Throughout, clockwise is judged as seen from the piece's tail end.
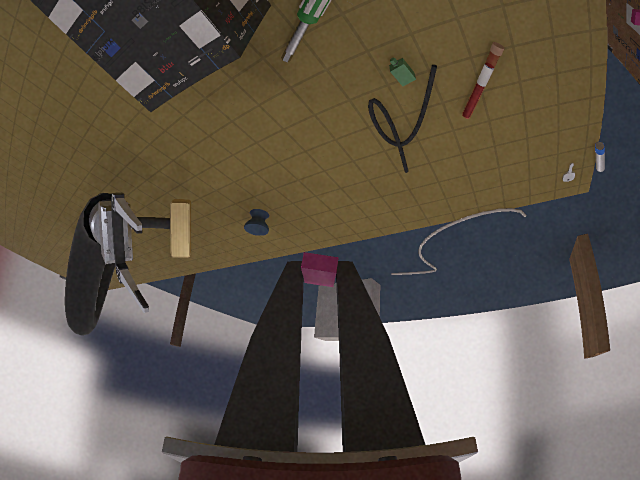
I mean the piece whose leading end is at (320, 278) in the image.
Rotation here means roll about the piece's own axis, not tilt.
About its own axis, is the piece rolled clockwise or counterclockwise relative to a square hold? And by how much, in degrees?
clockwise, 9°
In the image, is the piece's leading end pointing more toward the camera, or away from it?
away
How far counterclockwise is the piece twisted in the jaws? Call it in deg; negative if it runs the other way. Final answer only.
-9
